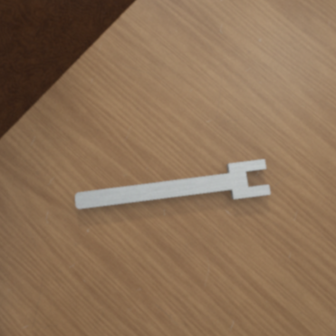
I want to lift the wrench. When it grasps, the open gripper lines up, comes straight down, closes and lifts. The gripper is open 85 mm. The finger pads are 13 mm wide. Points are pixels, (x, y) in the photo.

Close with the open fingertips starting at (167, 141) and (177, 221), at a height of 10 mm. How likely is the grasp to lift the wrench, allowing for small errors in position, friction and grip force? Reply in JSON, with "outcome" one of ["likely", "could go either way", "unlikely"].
{"outcome": "could go either way"}
